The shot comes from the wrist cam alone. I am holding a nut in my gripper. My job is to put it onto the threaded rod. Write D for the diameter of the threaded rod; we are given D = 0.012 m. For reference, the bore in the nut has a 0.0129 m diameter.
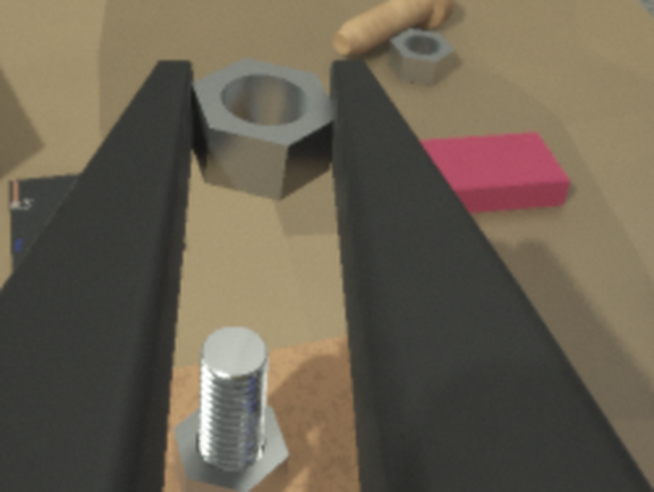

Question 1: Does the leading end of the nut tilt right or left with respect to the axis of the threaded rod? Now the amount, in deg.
3° left
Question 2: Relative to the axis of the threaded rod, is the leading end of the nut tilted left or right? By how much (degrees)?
3° left
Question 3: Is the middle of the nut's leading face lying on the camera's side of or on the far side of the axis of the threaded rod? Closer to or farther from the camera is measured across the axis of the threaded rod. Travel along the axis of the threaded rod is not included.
Far side
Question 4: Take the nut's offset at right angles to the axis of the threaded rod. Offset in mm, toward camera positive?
-1.4 mm
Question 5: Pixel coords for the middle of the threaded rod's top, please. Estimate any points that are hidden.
(234, 350)
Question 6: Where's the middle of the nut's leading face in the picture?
(258, 154)
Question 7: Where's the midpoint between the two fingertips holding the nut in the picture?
(261, 91)
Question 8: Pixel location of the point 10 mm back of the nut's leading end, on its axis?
(265, 100)
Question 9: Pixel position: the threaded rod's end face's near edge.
(233, 376)
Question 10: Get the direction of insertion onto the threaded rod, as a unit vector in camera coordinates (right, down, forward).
[-0.05, 0.83, 0.56]
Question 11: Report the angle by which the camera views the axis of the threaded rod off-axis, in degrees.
42
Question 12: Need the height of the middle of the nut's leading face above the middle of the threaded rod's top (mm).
41.5
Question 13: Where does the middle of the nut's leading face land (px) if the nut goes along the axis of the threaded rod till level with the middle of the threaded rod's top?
(247, 344)
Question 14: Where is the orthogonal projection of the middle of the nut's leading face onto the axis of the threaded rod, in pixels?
(243, 159)
